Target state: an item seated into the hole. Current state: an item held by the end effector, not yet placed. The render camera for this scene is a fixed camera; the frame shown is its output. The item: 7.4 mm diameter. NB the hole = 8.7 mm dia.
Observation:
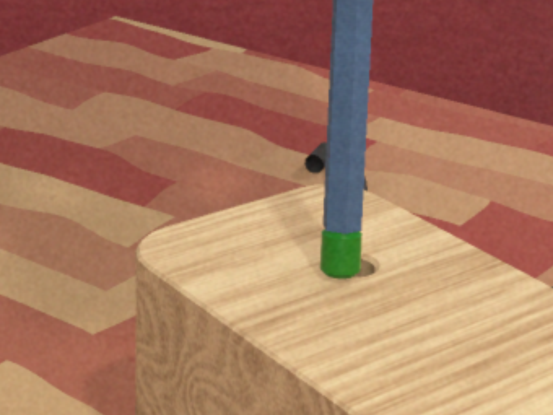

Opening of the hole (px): (352, 264)
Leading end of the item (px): (339, 274)
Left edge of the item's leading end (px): (325, 273)
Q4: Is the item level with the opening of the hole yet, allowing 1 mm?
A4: Yes
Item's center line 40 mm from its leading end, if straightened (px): (351, 66)
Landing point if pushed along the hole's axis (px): (339, 277)
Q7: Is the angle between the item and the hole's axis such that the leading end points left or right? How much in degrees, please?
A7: Right, 0.6°
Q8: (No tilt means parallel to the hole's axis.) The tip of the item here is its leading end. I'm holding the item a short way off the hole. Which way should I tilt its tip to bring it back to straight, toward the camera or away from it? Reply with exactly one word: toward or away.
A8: away
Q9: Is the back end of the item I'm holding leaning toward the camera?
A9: No.
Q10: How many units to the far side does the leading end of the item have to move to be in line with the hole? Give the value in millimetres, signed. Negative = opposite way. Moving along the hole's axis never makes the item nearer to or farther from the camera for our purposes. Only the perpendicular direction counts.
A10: 5
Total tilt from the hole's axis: 9.7°
